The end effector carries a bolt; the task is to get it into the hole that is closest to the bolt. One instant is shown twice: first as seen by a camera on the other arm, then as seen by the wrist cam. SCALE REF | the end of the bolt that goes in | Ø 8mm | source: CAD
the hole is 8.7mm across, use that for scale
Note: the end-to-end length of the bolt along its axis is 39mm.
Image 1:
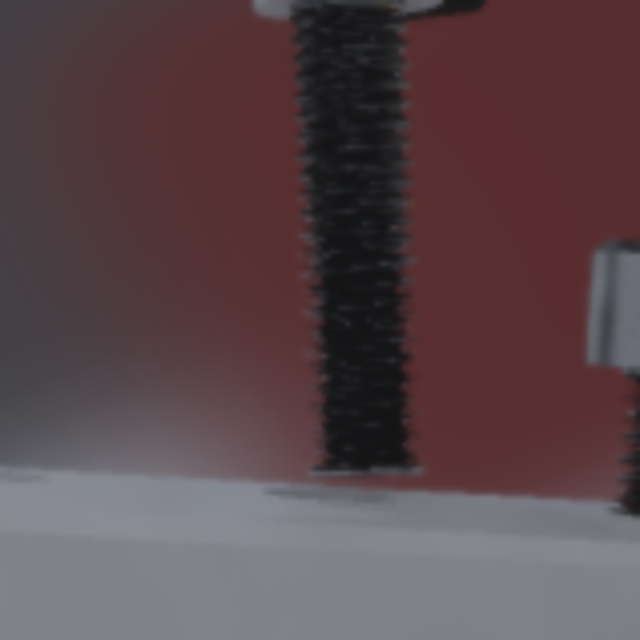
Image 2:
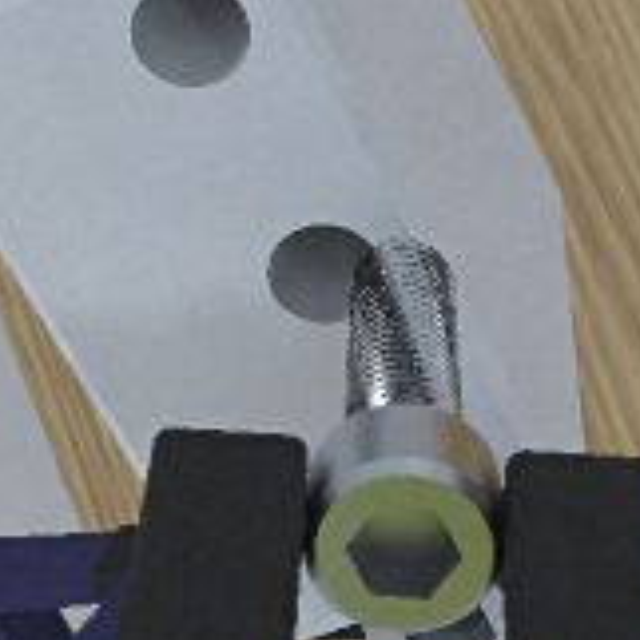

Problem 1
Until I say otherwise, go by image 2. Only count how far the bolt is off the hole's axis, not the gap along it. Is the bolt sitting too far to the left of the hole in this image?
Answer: No
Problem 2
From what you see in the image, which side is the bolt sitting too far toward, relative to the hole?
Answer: The right
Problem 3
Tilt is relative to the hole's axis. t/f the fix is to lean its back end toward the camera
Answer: false
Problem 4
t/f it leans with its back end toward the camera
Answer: true
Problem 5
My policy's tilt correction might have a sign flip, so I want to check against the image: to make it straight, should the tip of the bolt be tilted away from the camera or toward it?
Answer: The tip should be tilted toward the camera.
